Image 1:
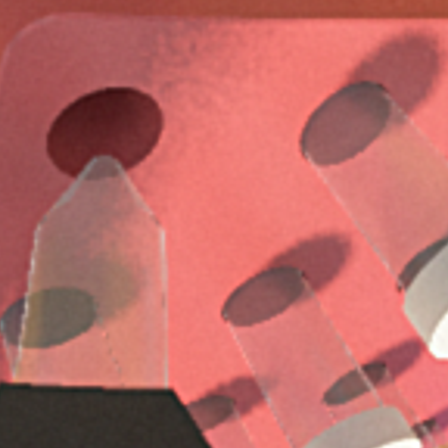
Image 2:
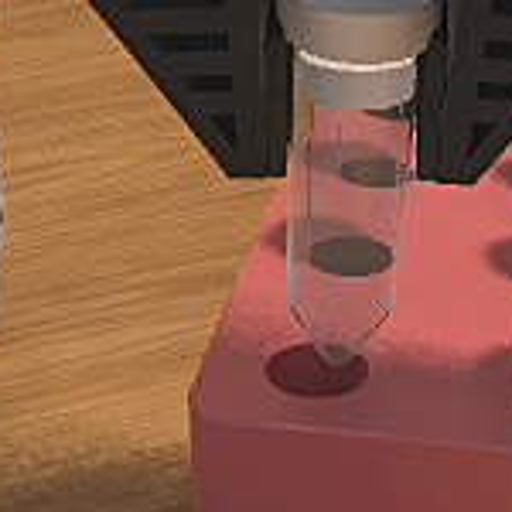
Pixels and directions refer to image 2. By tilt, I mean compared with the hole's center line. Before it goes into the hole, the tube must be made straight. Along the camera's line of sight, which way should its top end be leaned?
Away from the camera
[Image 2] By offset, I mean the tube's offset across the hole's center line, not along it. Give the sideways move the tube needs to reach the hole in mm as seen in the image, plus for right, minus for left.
-2.5 mm
